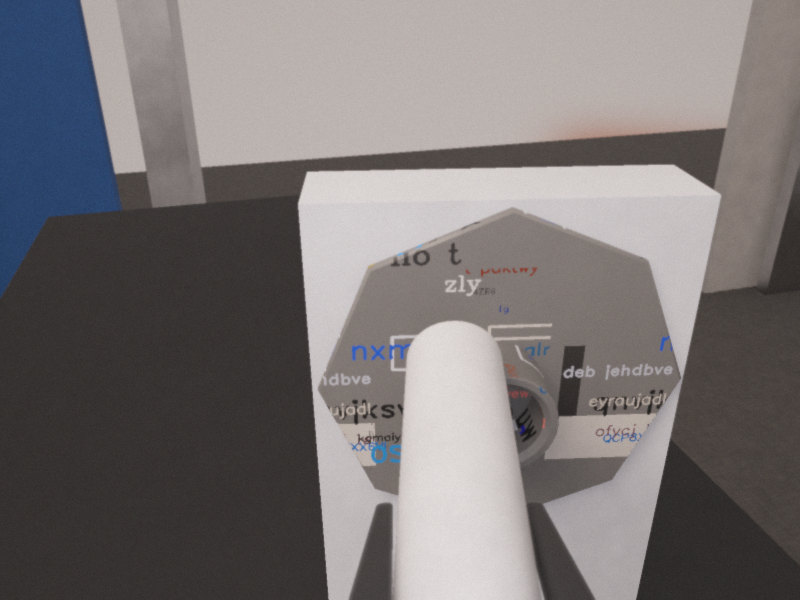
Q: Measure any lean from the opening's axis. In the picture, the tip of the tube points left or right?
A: right
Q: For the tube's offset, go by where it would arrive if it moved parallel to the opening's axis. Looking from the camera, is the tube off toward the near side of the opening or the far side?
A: Near side
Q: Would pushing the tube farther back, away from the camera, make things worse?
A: No
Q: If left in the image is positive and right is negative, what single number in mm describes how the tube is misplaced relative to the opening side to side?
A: +8.8 mm
